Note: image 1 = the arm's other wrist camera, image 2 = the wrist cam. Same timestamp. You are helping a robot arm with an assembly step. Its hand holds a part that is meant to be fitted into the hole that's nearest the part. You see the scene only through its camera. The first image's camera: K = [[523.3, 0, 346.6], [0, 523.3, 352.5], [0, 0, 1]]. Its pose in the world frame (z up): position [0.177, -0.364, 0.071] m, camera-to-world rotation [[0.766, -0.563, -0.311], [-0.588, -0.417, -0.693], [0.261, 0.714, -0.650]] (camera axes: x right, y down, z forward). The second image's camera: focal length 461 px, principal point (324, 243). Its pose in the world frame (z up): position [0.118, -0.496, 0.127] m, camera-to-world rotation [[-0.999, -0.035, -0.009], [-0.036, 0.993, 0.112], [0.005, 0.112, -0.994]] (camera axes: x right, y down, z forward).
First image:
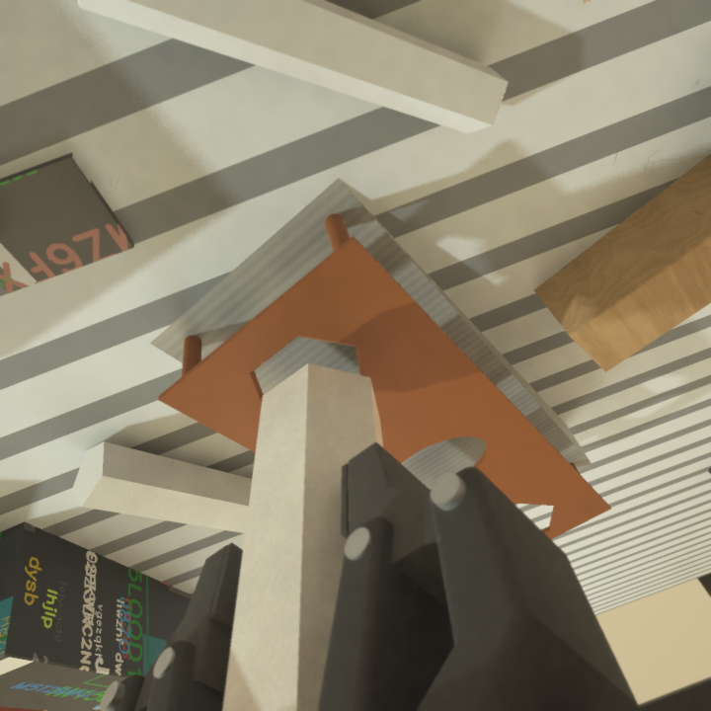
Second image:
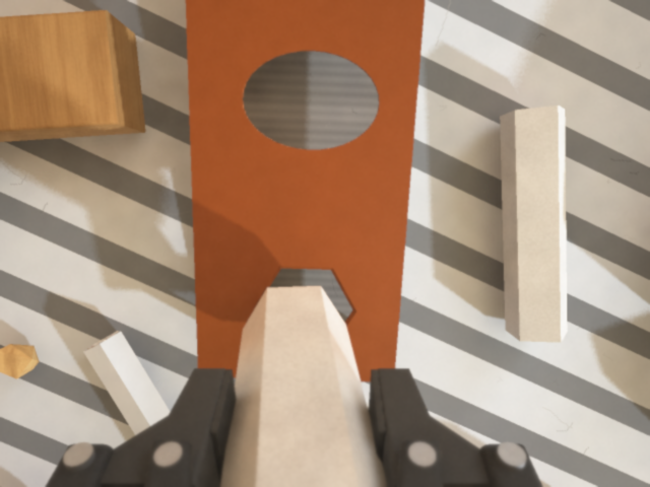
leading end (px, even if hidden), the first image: (323, 405)
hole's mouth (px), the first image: (311, 381)
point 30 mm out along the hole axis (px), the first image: (328, 474)
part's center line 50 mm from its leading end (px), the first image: (322, 610)
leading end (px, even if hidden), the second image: (294, 325)
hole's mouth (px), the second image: (304, 309)
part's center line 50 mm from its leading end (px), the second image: (302, 458)
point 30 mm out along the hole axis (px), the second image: (299, 354)
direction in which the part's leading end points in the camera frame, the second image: [-0.09, -0.35, 0.93]
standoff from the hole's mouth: 10.9 mm
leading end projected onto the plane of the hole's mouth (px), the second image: (296, 311)
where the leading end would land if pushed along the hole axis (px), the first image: (316, 375)
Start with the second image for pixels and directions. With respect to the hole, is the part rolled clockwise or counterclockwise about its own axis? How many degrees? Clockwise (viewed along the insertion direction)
counterclockwise, 2 degrees
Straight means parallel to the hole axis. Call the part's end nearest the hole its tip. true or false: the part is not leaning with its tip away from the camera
true
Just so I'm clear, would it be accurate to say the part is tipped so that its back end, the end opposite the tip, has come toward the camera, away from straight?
No
